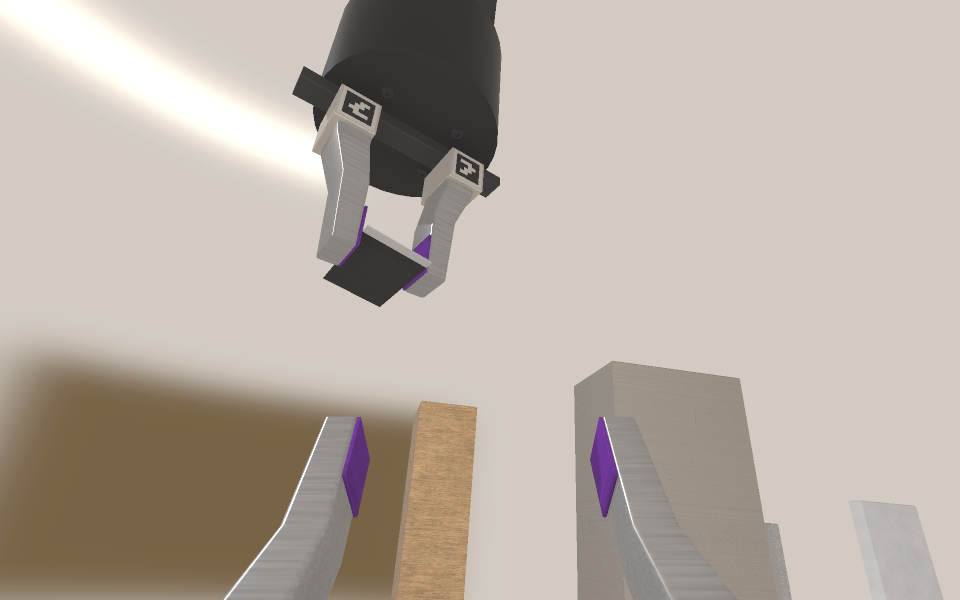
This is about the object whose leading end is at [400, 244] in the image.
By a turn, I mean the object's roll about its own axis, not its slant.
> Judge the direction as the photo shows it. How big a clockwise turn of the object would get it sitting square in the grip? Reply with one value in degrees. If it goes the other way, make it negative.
-9
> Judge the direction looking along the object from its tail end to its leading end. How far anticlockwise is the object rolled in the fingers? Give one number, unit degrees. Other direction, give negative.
9
